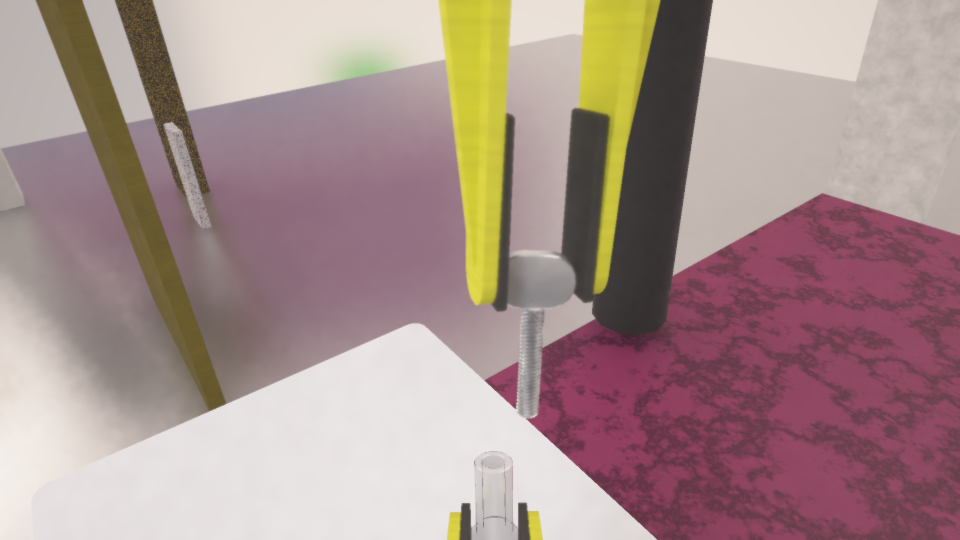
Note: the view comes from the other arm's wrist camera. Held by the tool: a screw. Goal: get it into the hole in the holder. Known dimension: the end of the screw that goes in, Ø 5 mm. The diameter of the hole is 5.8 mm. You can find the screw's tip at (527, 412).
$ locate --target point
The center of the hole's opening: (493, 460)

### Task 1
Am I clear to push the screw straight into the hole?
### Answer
Not yet. Swing the screw's rear end 3° left and 6° away from the camera, pivoting on its tip. Shift the screw 8.1 mm left and 11.5 mm away from the camera. Then slide it straight in.
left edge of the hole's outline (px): (481, 460)
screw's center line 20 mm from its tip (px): (531, 331)
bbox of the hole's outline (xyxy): [481, 454, 504, 467]
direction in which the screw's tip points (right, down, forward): [-0.03, 0.94, 0.33]
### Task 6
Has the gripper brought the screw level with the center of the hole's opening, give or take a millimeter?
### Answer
no
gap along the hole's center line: 19.3 mm
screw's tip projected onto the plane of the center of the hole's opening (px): (527, 489)
